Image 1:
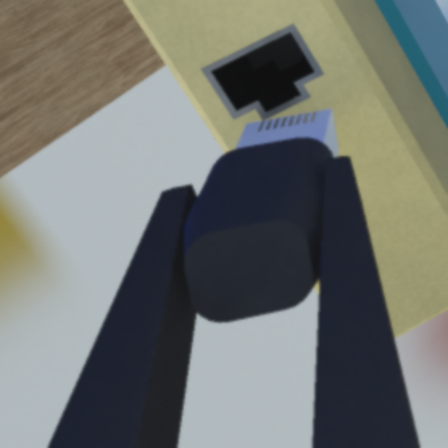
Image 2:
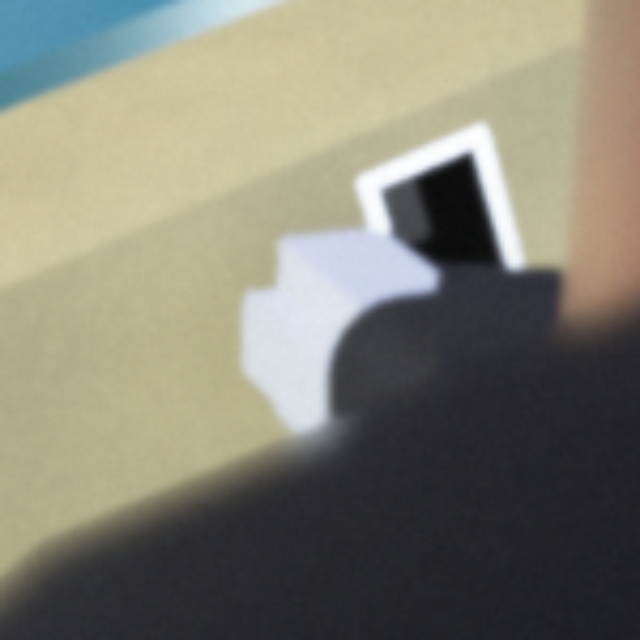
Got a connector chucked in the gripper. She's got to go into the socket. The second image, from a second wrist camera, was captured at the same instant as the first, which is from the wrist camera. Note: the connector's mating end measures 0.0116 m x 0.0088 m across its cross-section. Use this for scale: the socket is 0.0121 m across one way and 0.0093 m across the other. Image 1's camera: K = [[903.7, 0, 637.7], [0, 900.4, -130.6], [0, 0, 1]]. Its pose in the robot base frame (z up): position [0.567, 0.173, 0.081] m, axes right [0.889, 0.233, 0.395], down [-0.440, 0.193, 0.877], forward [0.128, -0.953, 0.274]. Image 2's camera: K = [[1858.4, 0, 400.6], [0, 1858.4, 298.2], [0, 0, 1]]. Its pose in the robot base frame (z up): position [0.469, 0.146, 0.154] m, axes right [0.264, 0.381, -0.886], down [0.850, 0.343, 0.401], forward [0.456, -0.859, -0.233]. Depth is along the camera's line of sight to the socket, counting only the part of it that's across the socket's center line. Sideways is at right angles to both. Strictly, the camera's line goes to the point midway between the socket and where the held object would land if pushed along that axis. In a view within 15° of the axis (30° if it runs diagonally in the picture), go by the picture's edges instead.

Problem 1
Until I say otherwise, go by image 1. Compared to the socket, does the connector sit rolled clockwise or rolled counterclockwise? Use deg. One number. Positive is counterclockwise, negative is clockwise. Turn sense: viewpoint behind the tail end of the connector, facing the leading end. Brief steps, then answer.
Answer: Across its leading end, its midline runs from (250, 144) to (335, 128)
Matched to the socket, that would run from (255, 156) to (331, 117)
So it's rolled about 19° clockwise
Final answer: -19

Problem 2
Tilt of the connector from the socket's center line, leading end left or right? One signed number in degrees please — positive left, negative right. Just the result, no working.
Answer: -1

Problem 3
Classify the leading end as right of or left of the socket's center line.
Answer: Right

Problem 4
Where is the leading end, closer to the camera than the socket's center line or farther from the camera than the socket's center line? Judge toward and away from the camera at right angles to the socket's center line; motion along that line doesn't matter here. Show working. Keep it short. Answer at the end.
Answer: Image 1: leading end at (293, 136), socket at (263, 71)
Image 2: leading end at (325, 319), socket at (449, 247)
Let g be the gap along the axis, d the offset away from image 1's camera, and s the offset to the right in image 1
s ≈ 6.8 mm
In image 1 it looks 7.4 mm out along the axis: 0.41 g + 0.91 d - 0.05 s = 7.4
In image 2 it looks -3.3 mm out along the axis: 0.51 g - 0.83 d + 0.21 s = -3.3
Solving: g = 2.6 mm, d = 7.3 mm
Final answer: Farther

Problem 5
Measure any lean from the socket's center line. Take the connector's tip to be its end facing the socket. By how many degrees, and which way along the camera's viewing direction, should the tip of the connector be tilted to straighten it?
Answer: 2° toward the camera

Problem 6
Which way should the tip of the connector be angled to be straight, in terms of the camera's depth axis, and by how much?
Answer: Toward the camera, 2°
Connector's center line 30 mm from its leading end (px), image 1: (255, 253)
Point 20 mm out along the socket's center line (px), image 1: (237, 137)
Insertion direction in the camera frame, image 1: [-0.23, -0.19, 0.95]
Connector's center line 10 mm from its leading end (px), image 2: (391, 379)
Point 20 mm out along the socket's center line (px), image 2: (593, 362)
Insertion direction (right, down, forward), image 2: [-0.38, -0.34, 0.86]
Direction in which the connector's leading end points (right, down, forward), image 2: [-0.42, -0.34, 0.84]
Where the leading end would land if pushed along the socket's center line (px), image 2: (310, 304)
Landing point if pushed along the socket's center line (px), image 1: (295, 127)

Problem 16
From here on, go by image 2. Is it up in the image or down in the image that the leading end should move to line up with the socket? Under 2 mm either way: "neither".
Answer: Up

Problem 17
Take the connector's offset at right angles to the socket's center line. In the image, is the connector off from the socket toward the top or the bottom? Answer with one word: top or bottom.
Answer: bottom

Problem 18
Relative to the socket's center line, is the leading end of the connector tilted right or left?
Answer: Left
